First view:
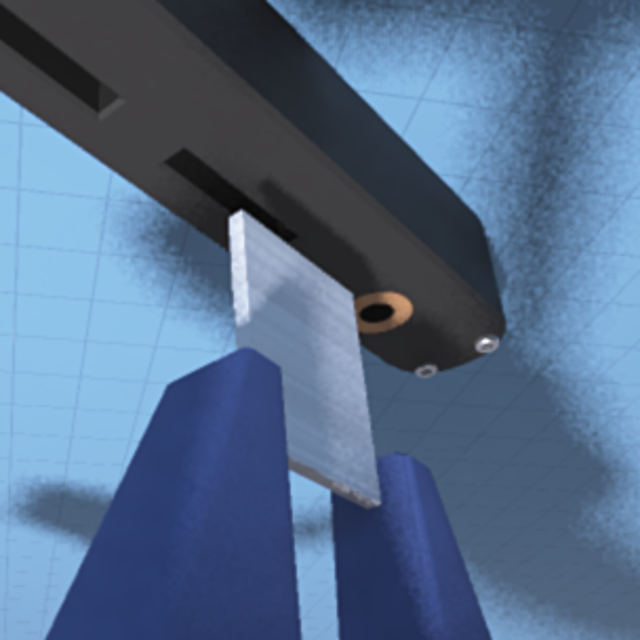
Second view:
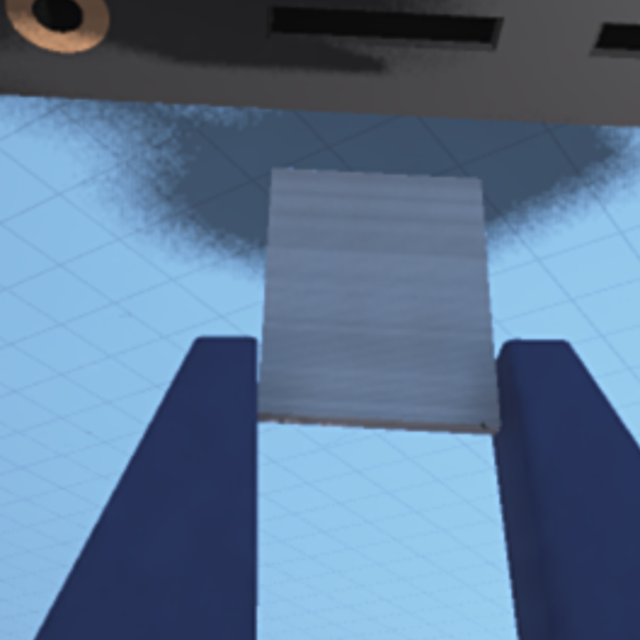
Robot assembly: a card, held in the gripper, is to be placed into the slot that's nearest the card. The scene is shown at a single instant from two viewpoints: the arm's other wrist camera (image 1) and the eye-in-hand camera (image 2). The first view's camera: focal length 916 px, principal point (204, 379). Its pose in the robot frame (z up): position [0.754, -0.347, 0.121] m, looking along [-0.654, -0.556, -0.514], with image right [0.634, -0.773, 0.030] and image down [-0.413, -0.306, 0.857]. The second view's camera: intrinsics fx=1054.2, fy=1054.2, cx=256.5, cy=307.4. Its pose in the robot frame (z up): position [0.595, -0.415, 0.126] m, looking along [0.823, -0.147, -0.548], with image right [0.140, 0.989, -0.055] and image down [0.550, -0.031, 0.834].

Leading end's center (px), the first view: (294, 257)
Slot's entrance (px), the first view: (235, 205)
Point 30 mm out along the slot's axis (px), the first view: (246, 381)
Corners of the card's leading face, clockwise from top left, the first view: (228, 216), (242, 209), (351, 292), (339, 298)
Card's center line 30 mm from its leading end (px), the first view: (315, 462)
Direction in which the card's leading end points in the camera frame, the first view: [-0.03, -0.86, 0.51]
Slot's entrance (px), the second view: (383, 29)
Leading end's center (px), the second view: (375, 178)
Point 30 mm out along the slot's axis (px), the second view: (386, 234)
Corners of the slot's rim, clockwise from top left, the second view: (272, 10), (498, 21), (491, 47), (271, 36)
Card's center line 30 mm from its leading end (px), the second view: (377, 407)
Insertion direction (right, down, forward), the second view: [0.06, -0.83, 0.55]
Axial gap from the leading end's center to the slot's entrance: 15 mm
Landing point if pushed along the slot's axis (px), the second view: (374, 86)
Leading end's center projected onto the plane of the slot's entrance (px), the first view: (285, 174)
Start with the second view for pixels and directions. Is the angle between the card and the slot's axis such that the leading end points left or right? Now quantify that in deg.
0 degrees
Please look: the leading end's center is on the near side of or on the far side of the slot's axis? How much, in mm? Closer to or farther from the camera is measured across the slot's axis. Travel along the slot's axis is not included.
Far side, 9 mm
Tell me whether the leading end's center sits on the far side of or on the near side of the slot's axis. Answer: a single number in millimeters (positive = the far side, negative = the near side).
9
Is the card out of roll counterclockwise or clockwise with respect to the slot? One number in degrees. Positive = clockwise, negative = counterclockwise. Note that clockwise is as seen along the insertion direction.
0
